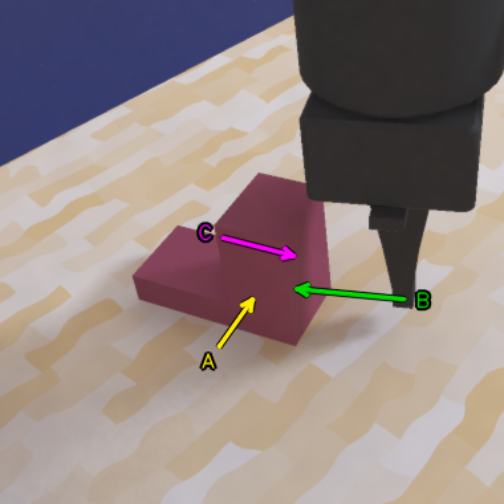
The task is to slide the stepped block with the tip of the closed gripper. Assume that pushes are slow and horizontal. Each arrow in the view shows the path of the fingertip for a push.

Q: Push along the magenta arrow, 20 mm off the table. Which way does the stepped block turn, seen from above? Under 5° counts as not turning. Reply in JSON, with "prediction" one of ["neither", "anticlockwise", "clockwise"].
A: {"prediction": "clockwise"}
